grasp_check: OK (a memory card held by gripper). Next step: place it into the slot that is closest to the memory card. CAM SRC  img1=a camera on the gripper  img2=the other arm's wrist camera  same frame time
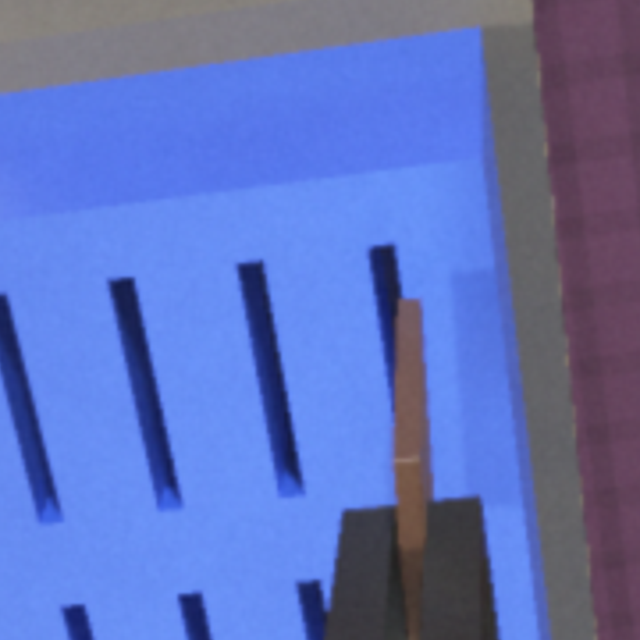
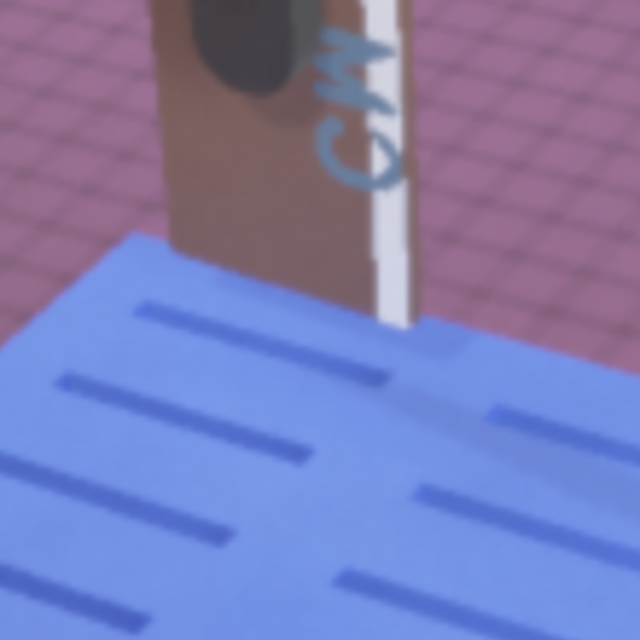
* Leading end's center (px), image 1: (418, 420)
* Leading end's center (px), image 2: (294, 286)
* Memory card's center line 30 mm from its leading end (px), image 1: (416, 583)
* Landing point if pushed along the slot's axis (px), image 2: (297, 342)
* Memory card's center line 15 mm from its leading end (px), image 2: (284, 128)
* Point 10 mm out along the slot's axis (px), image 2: (253, 243)
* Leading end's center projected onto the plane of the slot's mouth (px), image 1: (419, 393)
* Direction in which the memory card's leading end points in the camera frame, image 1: [0.05, -0.53, 0.85]
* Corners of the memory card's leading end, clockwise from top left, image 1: (397, 298), (421, 296), (437, 535), (414, 536)

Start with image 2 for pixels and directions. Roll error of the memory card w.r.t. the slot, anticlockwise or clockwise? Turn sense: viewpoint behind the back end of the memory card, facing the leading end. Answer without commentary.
Clockwise

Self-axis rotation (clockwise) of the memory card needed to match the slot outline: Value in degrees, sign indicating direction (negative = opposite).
-3.9
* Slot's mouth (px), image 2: (259, 343)
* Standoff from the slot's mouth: 5.7 mm

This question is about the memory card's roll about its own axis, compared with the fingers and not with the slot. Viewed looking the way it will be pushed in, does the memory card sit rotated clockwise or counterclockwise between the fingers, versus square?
clockwise

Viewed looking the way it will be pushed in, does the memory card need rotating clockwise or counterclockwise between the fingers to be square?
counterclockwise
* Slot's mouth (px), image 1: (399, 368)

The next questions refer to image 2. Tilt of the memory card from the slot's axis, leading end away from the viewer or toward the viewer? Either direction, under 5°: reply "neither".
neither
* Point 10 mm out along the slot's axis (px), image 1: (396, 416)
